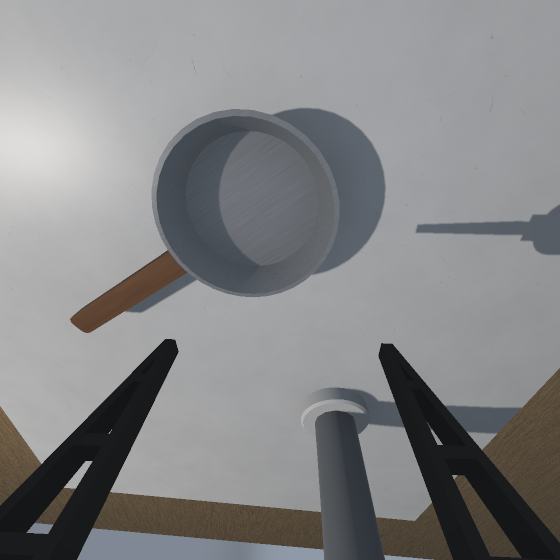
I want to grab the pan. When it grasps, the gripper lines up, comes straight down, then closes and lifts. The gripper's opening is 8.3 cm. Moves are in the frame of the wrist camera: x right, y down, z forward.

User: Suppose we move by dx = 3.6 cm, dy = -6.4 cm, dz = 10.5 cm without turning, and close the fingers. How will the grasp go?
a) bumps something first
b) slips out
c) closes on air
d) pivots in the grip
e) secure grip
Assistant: d
